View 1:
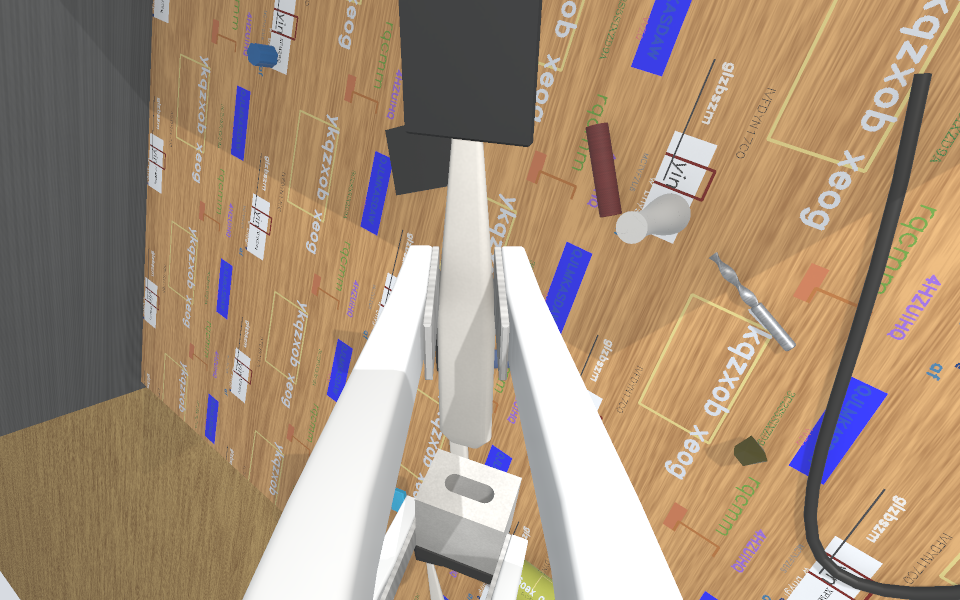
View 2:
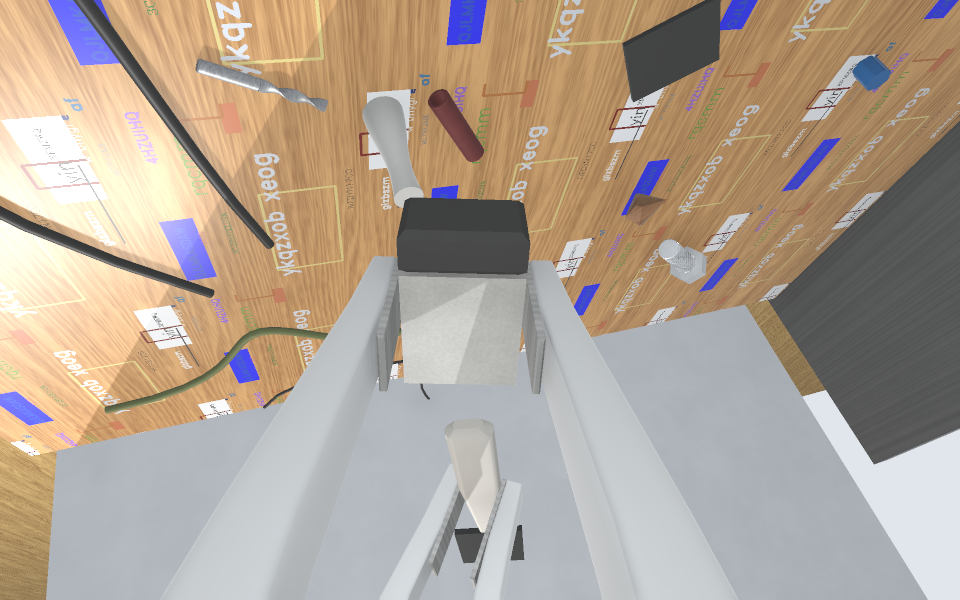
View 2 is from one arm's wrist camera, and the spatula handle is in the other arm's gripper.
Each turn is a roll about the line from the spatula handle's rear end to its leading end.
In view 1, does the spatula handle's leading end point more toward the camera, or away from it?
away
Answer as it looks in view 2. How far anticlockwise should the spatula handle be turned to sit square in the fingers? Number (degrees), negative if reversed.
-21
